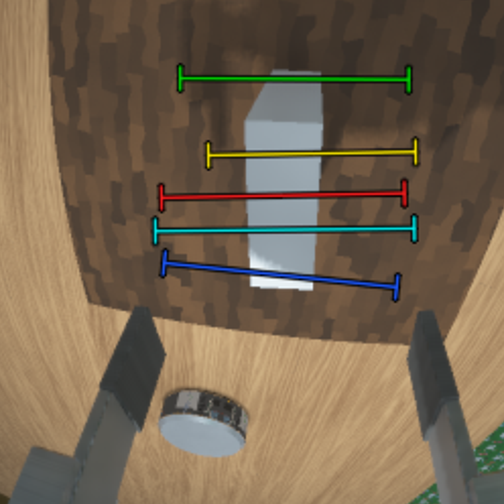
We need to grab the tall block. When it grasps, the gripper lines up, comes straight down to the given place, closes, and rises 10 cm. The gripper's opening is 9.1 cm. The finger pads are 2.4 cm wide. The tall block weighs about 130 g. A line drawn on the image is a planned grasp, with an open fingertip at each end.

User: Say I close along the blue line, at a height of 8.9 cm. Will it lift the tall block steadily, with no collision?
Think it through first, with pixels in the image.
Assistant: Open fingertips: (164, 263) and (396, 287)
Way in: clear.
Between the pads: nothing. They close 0.3 cm short of it.
Answer: No.
